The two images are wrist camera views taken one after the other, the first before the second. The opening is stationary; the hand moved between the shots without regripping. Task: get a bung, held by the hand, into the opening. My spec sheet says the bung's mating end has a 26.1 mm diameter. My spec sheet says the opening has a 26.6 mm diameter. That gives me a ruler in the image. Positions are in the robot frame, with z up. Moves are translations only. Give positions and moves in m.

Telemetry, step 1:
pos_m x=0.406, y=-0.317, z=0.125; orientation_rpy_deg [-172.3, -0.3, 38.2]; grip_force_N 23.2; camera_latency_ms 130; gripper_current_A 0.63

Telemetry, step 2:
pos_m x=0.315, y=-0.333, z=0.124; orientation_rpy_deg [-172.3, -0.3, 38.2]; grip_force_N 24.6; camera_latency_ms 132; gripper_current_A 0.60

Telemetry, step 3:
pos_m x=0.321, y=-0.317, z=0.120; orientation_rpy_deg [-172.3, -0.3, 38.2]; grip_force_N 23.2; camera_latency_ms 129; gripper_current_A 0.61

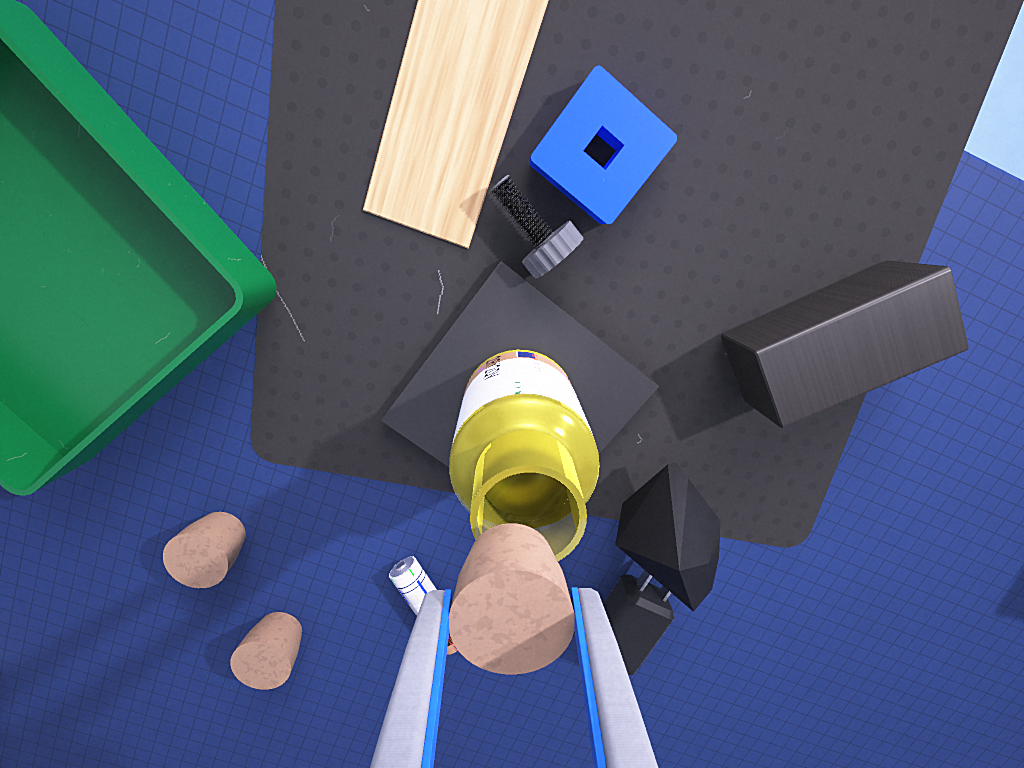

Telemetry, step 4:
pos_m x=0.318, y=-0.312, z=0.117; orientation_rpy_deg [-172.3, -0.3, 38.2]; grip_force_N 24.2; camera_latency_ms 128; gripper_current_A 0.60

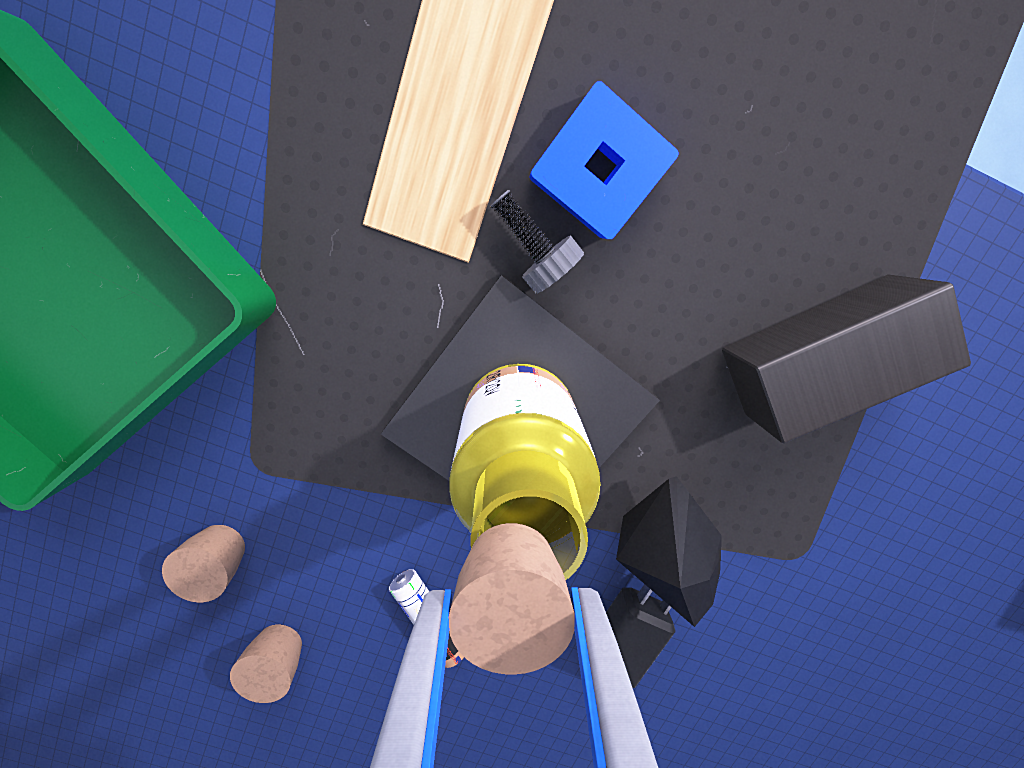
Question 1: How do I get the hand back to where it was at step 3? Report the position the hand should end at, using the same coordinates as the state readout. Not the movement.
x=0.321, y=-0.317, z=0.120
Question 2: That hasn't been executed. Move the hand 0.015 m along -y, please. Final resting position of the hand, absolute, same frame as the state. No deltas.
x=0.318, y=-0.327, z=0.117
